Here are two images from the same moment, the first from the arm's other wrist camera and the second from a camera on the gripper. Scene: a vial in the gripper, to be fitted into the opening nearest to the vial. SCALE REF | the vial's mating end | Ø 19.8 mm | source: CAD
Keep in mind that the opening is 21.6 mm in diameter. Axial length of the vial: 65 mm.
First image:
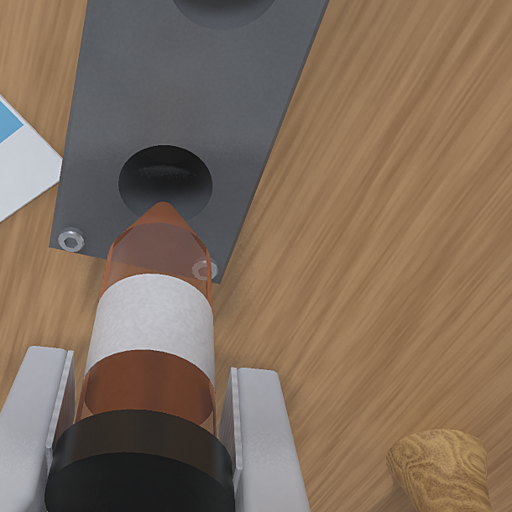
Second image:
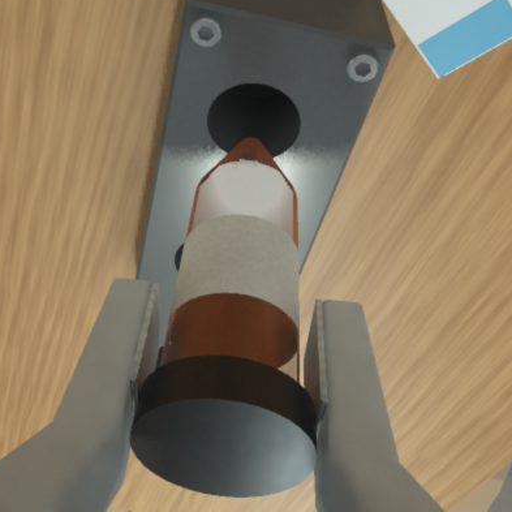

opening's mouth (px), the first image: (165, 186)
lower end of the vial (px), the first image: (163, 211)
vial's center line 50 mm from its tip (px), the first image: (147, 408)
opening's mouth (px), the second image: (253, 123)
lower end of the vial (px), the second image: (251, 146)
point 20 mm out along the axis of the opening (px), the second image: (248, 179)
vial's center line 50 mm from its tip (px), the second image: (231, 349)
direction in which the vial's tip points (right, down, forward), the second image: [0.10, -0.56, 0.82]
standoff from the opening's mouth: 9 mm
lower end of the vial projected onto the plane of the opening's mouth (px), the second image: (253, 122)
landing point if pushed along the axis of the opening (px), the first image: (165, 187)
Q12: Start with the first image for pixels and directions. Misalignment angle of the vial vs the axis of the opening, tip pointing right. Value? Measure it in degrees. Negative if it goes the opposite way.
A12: 0
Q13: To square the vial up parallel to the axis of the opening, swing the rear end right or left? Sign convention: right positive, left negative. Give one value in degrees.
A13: 0
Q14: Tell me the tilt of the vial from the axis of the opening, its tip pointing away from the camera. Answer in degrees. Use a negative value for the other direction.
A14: 0
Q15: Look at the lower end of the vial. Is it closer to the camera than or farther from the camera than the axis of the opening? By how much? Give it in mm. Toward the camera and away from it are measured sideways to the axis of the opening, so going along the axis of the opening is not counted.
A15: 0 mm
